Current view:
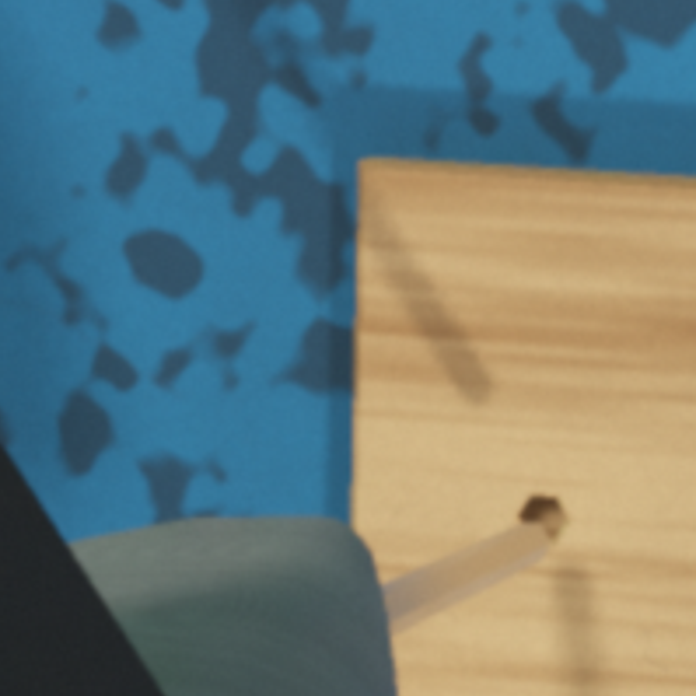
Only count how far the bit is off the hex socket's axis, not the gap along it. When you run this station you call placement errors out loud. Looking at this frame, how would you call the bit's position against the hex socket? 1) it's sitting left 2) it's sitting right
2
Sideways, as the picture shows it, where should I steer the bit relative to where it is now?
Further left
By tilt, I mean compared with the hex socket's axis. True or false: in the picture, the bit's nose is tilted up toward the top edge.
False
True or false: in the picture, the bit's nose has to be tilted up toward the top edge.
True
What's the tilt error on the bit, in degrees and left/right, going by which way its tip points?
9.5° right
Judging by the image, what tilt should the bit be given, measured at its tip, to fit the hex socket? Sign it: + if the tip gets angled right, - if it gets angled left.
-9.5°
